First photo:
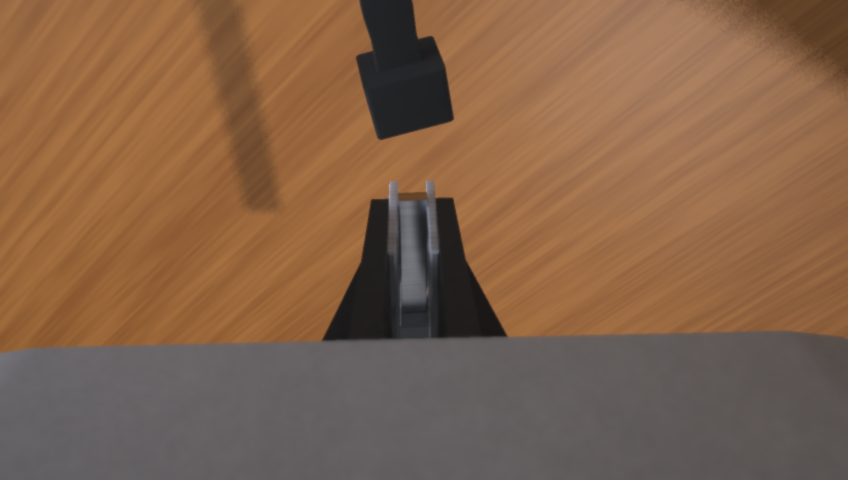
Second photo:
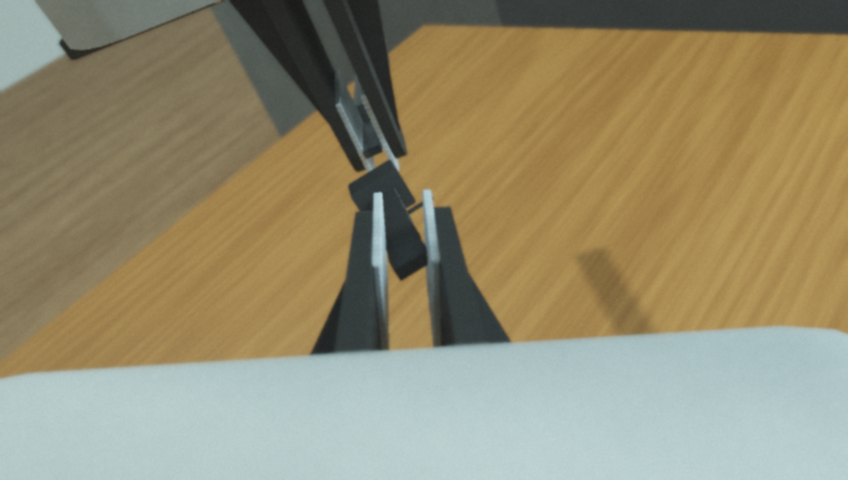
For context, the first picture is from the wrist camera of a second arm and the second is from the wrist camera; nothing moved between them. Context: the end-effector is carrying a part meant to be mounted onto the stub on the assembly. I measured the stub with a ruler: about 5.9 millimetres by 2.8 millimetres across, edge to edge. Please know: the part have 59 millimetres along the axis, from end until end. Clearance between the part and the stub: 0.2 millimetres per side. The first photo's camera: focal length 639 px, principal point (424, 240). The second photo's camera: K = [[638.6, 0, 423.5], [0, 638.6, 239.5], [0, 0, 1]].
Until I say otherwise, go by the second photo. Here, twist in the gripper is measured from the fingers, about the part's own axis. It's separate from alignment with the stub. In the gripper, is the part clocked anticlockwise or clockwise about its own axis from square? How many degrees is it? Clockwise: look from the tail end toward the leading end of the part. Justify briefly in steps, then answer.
Across its leading end, its midline runs from (357, 201) to (400, 174)
Square in the fingers, that would run from (353, 190) to (403, 185)
So it's rolled about 27° anticlockwise
Final answer: Anticlockwise, 27°
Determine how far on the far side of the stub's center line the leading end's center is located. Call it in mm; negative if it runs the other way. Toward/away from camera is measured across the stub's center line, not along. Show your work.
The second photo: leading end at (378, 187), stub at (372, 152)
The first photo: leading end at (411, 113), stub at (412, 196)
Let g be the gap along the axis, d the offset away from the second photo's camera, and s the offset to the right in the second photo
s ≈ 1.7 mm
In the second photo it looks 10.2 mm out along the axis: 0.41 g + 0.91 d - 0.01 s = 10.2
In the first photo it looks 15.6 mm out along the axis: 0.81 g + 0.55 d + 0.21 s = 15.6
Solving: g = 16.1 mm, d = 4.0 mm
Final answer: 4.0
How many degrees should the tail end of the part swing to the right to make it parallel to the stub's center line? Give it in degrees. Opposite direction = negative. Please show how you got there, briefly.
Leading end at (378, 187)
50 mm back along its center line: (406, 250)
If it were straight, that would be at (380, 291)
The difference has a component of 25.6 px to the right
At about 4.58 px/mm, that's 25.6 / 4.58 = 5.6 mm
Its tail end leans asin(5.6 / 50) = 6° that way, so its leading end points to the left
Final answer: -6
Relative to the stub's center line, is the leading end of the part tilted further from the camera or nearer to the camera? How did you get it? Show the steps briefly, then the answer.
Leading end at (378, 187)
50 mm back along its center line: (406, 250)
If it were straight, that would be at (380, 291)
The difference has a component of 37.3 px nearer to the camera
At about 3.77 px/mm, that's 37.3 / 3.77 = 9.9 mm
Its tail end leans asin(9.9 / 50) = 11° that way, so its leading end points further from the camera
Final answer: Further
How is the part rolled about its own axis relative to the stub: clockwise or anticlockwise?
Anticlockwise
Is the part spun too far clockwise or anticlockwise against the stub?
anticlockwise
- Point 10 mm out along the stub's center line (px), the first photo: (412, 153)
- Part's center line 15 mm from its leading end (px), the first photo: (395, 43)
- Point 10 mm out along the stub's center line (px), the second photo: (372, 166)
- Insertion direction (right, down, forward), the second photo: [-0.07, -0.53, 0.85]
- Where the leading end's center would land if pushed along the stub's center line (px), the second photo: (378, 163)
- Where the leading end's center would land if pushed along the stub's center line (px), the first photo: (411, 183)
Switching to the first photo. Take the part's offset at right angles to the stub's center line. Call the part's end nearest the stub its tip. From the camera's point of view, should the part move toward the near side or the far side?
Toward the near side.
